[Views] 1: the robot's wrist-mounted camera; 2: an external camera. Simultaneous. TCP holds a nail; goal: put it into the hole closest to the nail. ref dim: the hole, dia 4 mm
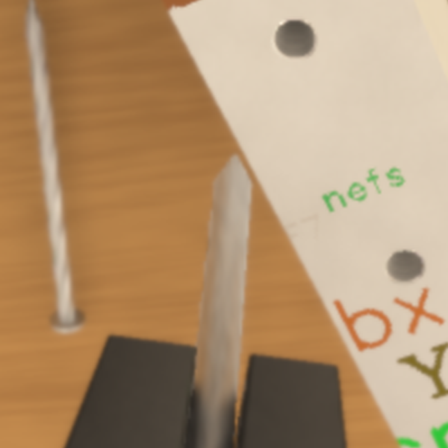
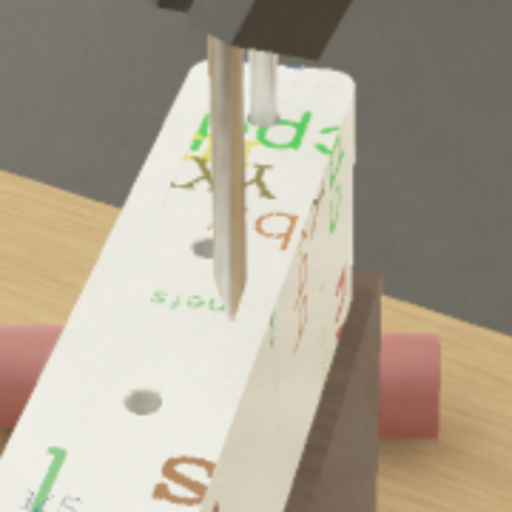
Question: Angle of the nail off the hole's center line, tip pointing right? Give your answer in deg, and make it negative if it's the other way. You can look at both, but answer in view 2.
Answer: 0
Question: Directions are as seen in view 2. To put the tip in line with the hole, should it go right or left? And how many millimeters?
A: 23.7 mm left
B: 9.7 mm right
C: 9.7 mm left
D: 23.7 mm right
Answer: C
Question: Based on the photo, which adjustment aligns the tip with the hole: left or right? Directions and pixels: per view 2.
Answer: left
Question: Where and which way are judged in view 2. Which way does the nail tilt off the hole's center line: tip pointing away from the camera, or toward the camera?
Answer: toward
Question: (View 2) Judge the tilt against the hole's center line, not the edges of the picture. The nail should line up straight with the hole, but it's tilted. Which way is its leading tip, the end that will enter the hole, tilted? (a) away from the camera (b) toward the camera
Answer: b
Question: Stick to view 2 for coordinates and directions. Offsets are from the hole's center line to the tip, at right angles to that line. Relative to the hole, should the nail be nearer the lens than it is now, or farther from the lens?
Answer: Nearer
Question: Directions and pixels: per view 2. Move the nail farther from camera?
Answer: No
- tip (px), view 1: (235, 156)
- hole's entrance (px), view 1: (294, 40)
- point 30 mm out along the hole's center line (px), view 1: (284, 194)
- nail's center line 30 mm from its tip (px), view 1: (218, 346)
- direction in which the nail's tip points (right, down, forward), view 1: [0.05, -0.61, 0.79]
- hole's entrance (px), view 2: (144, 401)
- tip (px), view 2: (231, 320)
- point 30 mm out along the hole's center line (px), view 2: (131, 168)
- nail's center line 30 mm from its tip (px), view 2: (226, 73)
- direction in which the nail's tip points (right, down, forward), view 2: [0.02, 0.84, 0.55]
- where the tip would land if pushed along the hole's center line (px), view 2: (233, 380)
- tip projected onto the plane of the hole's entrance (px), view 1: (240, 117)
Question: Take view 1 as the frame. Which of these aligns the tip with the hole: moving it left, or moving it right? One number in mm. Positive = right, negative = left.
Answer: +4.7
